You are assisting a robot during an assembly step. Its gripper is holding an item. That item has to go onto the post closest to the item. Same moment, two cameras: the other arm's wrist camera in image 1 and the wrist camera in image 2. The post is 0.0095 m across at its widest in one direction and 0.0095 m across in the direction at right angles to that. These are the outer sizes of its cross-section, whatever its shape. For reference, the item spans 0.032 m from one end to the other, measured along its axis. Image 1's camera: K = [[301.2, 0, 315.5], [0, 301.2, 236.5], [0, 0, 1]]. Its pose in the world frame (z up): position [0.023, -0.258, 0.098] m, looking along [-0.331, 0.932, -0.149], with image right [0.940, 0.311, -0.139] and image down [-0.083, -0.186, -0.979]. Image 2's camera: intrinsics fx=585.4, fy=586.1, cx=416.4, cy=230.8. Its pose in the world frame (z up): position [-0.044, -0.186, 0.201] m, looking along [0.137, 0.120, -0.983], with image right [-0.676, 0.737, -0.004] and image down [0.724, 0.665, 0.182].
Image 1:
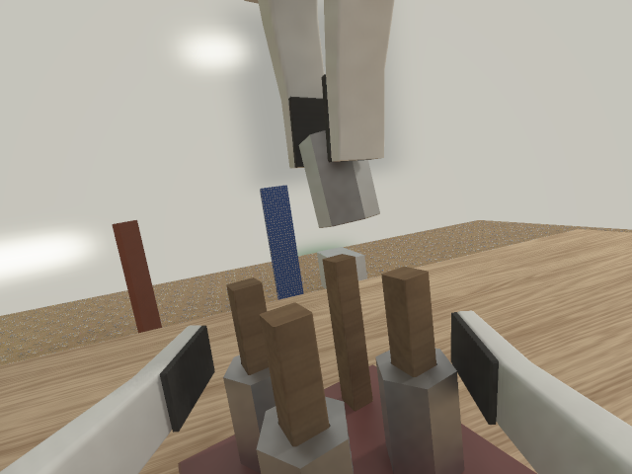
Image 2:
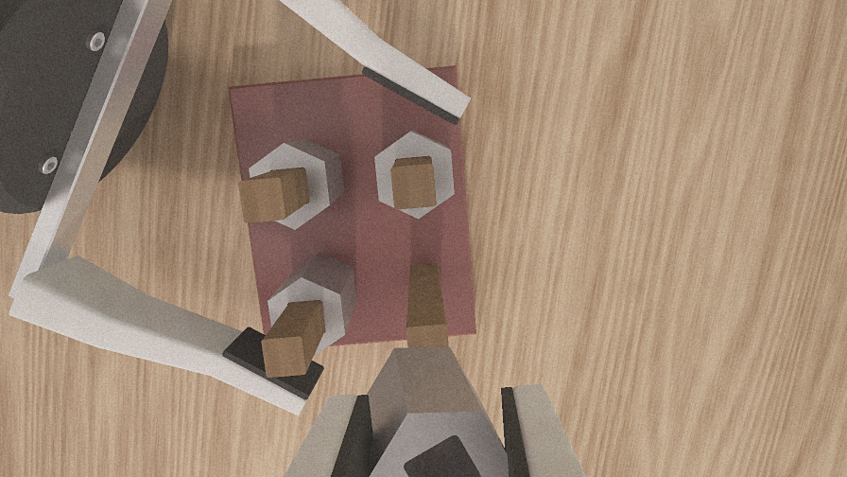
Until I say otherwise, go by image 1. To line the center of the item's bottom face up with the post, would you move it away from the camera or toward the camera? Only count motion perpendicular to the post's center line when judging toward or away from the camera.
Toward
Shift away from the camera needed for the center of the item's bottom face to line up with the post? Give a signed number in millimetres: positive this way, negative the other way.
-1.3
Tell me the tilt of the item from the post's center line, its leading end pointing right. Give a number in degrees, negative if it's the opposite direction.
6
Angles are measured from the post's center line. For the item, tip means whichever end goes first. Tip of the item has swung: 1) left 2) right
2
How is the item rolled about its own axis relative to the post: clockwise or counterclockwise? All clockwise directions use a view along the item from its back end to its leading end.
Counterclockwise
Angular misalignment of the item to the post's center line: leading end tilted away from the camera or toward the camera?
Toward
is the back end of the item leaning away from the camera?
yes
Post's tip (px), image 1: (338, 257)
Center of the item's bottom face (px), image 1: (349, 221)
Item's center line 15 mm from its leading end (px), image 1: (340, 182)
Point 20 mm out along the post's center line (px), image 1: (331, 205)
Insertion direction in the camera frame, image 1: [0.14, 0.98, 0.15]
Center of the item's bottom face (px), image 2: (421, 393)
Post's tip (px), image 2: (428, 345)
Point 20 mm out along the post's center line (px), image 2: (429, 382)
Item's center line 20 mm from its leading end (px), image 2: (433, 438)
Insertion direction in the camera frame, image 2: [0.00, -0.18, 0.98]
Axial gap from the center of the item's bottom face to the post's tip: 13.2 mm
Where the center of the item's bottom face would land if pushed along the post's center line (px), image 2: (421, 368)
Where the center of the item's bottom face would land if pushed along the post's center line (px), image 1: (353, 255)
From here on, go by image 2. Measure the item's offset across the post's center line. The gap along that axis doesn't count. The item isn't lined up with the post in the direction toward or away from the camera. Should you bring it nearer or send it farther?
Nearer
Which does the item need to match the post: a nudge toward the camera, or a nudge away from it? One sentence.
It needs a nudge toward the camera.
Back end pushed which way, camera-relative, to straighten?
Away from the camera.
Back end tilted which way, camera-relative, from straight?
Toward the camera.
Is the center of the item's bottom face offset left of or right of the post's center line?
Left
